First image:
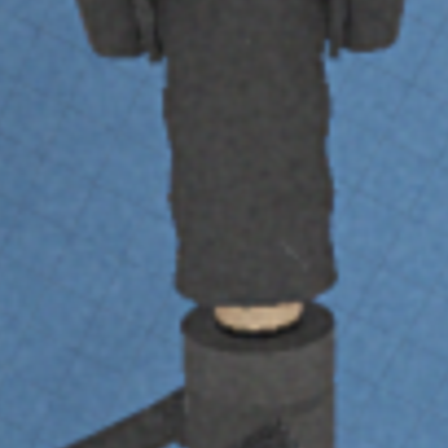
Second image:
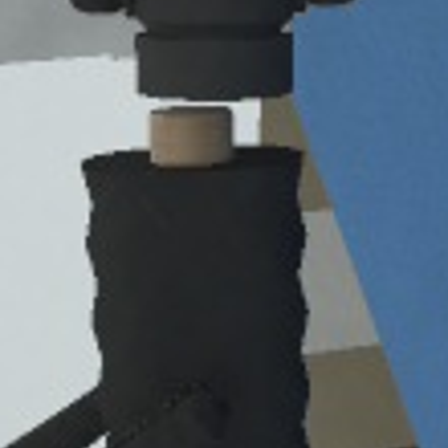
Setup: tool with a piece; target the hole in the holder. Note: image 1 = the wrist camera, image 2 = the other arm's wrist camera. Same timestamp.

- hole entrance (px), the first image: [257, 320]
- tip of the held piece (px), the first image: [258, 312]
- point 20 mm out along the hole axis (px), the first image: [253, 157]
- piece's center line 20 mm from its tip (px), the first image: [249, 143]
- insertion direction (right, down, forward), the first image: [0.03, 0.97, 0.25]
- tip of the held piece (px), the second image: [190, 110]
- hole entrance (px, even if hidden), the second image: [214, 90]
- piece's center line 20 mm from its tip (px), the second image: [197, 276]
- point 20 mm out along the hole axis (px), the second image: [214, 257]
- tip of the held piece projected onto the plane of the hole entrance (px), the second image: [190, 90]
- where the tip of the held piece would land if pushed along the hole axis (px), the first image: [259, 330]
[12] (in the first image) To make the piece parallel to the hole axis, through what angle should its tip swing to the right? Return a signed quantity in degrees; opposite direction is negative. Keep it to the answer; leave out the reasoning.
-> -1
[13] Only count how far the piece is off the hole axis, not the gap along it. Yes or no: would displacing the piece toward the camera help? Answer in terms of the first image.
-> No
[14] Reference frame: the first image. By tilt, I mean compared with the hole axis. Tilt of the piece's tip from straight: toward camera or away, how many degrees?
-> Toward, 2°
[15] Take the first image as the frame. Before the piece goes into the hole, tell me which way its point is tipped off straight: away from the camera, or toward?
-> Toward
